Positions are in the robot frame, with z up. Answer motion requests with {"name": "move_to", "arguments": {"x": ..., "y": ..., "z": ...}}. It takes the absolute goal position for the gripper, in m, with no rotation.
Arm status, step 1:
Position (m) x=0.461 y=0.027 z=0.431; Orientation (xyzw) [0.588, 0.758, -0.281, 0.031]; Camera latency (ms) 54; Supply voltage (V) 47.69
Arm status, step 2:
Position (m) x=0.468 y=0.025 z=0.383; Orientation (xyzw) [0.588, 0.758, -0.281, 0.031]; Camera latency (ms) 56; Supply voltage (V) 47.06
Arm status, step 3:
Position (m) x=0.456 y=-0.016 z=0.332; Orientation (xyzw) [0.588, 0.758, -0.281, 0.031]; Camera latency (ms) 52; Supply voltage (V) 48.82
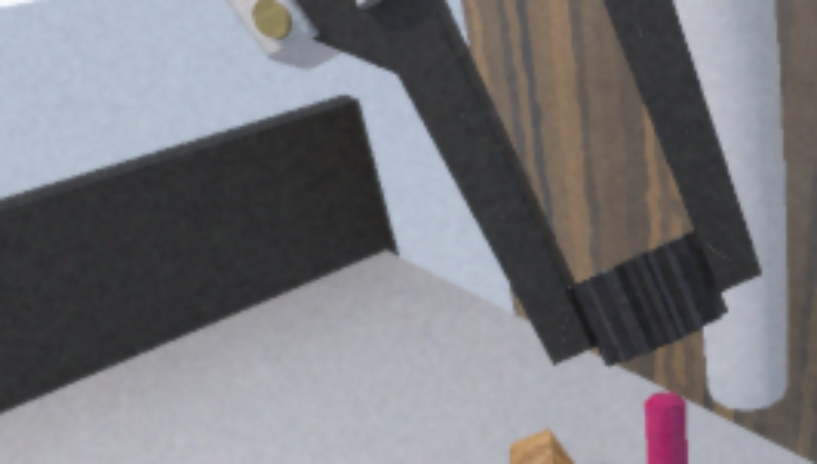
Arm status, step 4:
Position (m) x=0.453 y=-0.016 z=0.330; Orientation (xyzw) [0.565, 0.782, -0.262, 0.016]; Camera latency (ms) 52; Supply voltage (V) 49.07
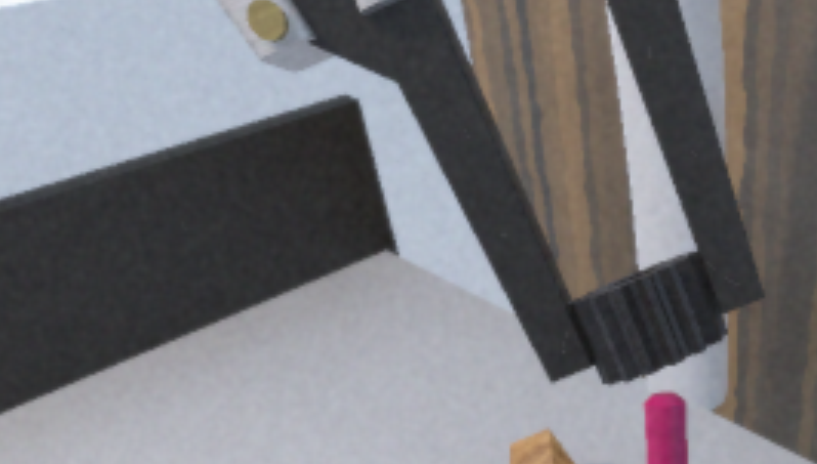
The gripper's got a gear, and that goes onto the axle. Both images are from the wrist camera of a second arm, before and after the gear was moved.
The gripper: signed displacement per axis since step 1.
x=-0.008 y=-0.043 z=-0.101

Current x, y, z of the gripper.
x=0.453 y=-0.016 z=0.330
